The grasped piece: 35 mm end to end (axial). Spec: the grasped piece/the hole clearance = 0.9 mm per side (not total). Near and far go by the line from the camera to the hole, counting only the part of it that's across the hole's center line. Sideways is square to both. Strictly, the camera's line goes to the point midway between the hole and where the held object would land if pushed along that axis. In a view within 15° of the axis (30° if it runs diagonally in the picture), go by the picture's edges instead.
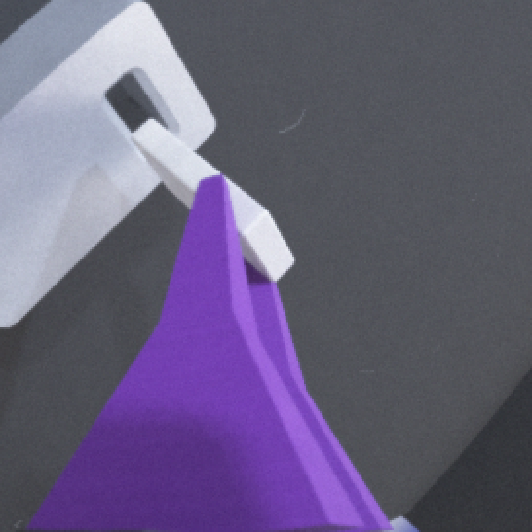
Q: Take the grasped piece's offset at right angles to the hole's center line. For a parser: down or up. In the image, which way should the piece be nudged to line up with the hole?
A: up
